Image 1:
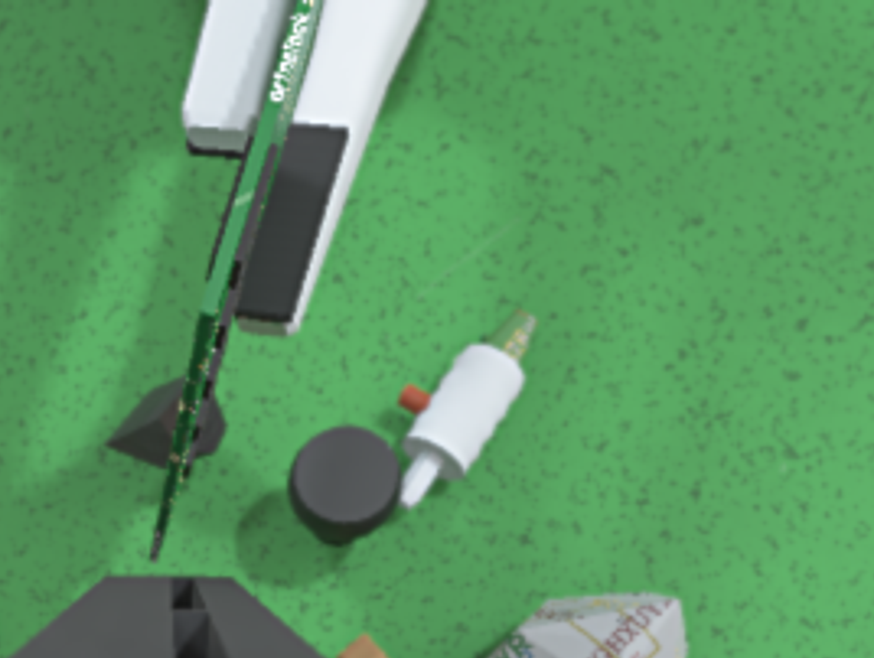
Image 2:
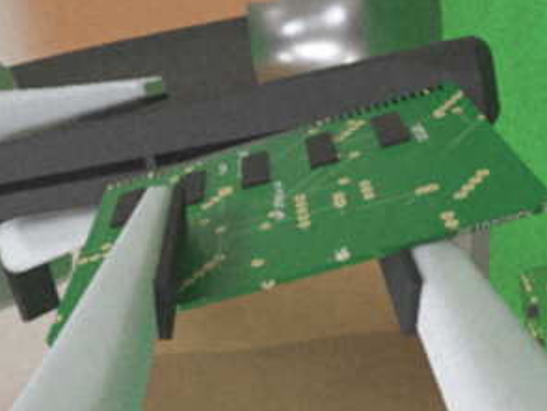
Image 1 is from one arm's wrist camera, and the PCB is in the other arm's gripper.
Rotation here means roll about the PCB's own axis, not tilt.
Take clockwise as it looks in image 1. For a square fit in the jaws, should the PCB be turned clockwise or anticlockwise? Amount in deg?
anticlockwise, 17 degrees
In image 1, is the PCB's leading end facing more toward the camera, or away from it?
toward
